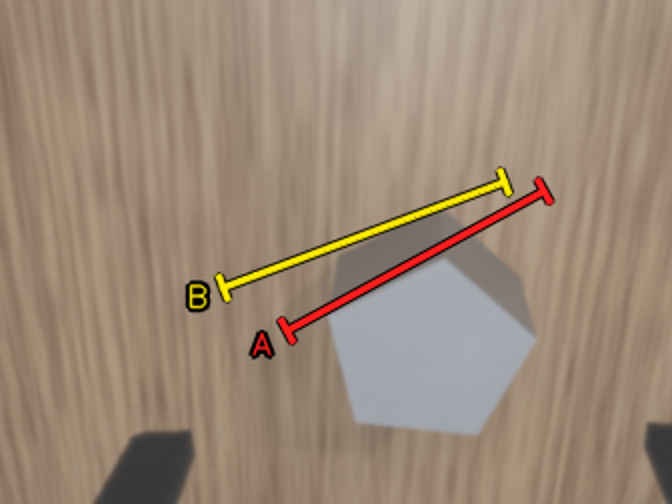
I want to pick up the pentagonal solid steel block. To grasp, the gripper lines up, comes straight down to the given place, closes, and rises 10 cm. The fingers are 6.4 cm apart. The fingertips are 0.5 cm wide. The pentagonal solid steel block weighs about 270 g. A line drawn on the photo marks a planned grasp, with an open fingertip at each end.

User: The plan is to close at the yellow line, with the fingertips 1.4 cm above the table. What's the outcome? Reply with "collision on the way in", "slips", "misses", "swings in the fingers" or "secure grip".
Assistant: misses
